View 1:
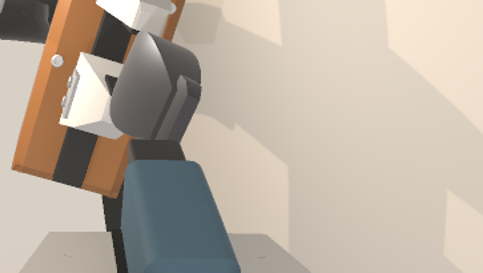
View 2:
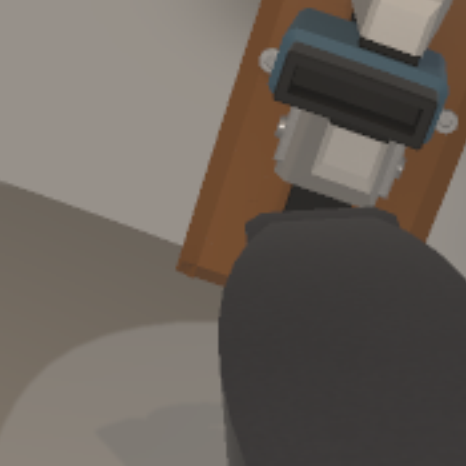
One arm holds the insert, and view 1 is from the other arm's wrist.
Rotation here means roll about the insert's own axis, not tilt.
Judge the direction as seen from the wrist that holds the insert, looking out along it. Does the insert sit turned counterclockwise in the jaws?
Yes

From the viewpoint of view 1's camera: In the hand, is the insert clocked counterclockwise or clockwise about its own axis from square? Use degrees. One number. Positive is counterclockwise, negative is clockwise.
-4.8

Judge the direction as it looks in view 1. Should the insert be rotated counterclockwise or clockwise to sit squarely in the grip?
Counterclockwise

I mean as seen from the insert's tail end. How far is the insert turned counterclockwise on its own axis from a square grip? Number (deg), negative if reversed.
4.8
